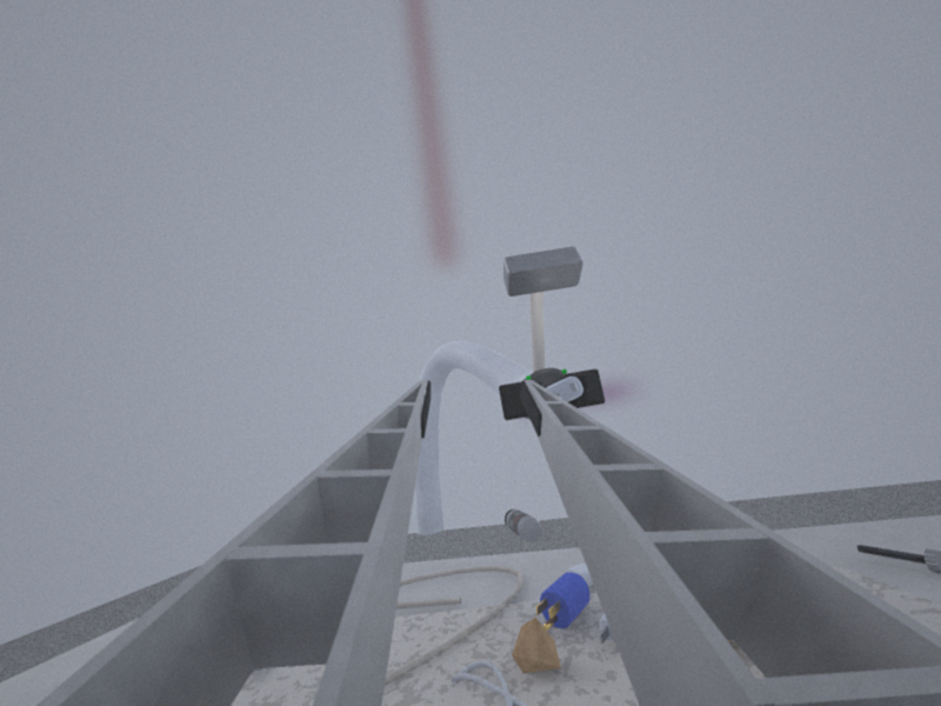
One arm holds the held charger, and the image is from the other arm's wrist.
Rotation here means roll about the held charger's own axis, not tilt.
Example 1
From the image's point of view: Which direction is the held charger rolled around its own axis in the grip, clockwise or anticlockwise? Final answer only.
Anticlockwise
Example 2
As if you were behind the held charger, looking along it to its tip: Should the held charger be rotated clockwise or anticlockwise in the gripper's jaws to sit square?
Anticlockwise
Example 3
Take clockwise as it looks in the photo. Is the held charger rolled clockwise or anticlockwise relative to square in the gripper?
Anticlockwise
